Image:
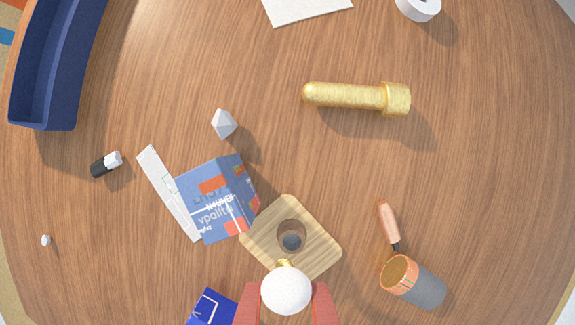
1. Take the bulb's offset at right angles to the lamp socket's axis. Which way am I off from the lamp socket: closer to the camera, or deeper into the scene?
Deeper into the scene.
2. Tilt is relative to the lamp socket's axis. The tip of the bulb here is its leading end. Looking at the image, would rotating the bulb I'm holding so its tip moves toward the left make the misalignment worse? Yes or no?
Yes
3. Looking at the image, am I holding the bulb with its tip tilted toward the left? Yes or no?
Yes
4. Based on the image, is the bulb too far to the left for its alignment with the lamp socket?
Yes
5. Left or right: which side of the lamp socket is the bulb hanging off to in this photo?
left
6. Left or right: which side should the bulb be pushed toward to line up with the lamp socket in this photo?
right
